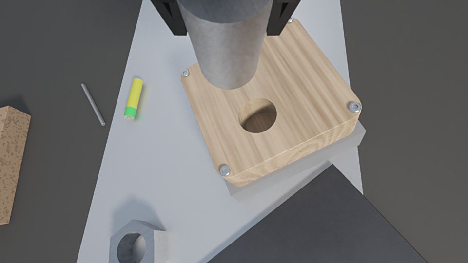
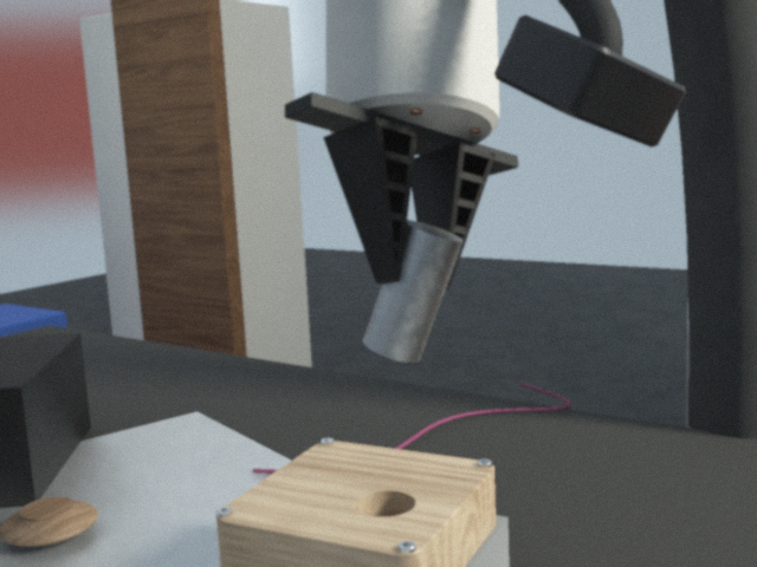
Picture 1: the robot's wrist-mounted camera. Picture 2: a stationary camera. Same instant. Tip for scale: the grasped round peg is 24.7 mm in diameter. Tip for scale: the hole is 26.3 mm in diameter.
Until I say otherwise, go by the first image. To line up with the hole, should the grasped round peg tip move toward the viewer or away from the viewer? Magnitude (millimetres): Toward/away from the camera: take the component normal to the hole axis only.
Away, 8.1 mm
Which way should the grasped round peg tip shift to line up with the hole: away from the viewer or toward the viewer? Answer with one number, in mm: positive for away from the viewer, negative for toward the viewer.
8.1
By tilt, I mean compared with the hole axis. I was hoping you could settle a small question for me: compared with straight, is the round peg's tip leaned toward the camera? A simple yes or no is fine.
No
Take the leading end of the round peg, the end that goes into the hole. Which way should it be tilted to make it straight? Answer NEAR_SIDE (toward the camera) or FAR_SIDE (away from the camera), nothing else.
NEAR_SIDE
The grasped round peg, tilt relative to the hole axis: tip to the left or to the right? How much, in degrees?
Left, 8°
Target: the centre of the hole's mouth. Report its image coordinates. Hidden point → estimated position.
(257, 115)
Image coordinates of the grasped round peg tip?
(228, 61)
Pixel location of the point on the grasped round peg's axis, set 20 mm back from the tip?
(227, 39)
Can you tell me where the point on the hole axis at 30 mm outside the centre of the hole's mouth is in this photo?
(247, 92)
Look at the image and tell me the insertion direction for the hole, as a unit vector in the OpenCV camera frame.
[0.25, 0.38, 0.89]
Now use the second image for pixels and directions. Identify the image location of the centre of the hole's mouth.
(385, 503)
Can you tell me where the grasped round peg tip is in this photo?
(391, 349)
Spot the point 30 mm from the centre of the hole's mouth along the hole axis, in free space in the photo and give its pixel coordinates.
(382, 437)
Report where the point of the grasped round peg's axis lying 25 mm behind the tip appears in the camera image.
(411, 293)
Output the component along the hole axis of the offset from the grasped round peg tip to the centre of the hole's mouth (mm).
70.2 mm
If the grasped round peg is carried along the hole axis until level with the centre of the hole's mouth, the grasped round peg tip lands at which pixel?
(398, 509)
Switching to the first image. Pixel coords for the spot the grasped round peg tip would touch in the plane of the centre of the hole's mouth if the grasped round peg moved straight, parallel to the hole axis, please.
(257, 126)
